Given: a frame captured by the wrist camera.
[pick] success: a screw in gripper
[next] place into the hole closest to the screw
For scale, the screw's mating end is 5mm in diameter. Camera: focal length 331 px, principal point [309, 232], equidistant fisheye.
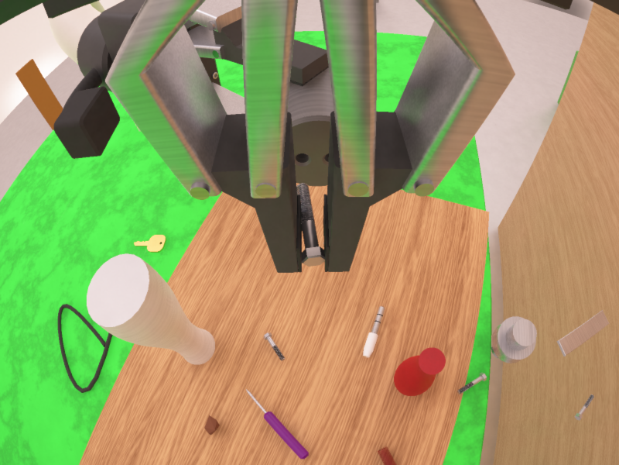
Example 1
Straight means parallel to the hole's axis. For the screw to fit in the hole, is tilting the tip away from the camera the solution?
Yes

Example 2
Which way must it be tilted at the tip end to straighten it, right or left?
right
